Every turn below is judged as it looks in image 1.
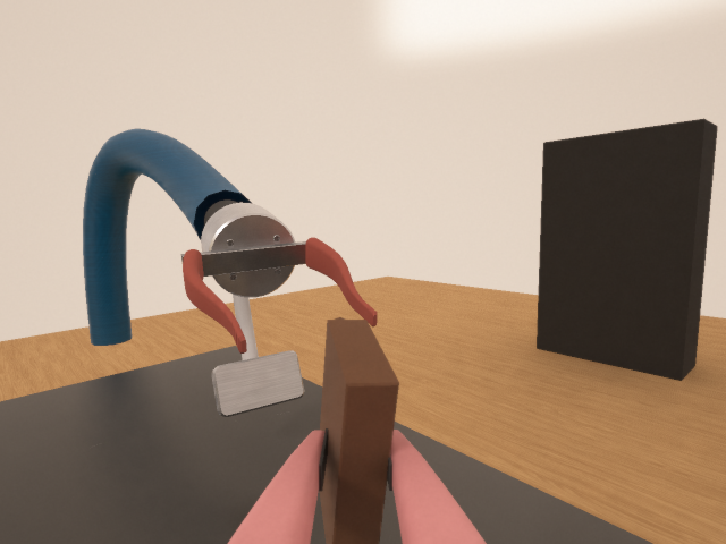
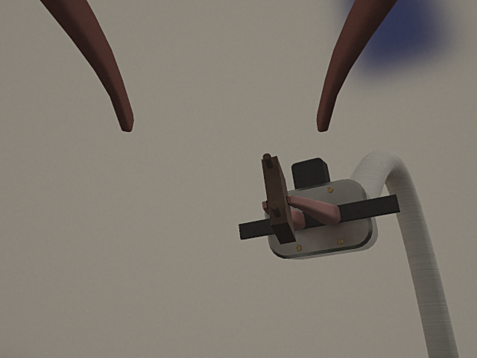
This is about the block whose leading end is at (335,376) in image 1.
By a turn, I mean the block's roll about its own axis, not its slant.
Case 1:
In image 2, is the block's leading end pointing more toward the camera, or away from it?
Toward
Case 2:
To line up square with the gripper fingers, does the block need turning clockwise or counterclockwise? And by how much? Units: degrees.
Counterclockwise, 5°
